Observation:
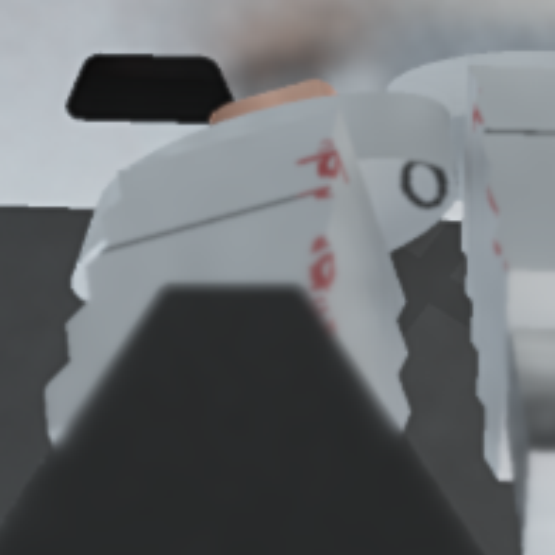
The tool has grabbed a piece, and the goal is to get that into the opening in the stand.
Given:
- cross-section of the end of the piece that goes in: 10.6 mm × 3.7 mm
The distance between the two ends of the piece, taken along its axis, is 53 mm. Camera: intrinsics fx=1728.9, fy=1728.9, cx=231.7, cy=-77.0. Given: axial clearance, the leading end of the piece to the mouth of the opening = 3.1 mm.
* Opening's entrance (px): (151, 88)
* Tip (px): (277, 112)
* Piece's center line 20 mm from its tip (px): (259, 253)
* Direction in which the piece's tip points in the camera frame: [0.08, -0.28, 0.96]
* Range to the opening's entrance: 11.8 cm
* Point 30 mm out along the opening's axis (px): (81, 308)
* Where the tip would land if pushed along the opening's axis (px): (280, 94)
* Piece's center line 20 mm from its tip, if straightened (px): (259, 253)

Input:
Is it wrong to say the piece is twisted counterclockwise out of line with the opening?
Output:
No

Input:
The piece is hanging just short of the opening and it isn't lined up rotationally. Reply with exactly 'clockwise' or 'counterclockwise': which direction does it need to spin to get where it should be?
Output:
clockwise

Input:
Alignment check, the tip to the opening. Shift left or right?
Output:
Left

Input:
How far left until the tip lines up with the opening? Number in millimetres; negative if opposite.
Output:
8.6
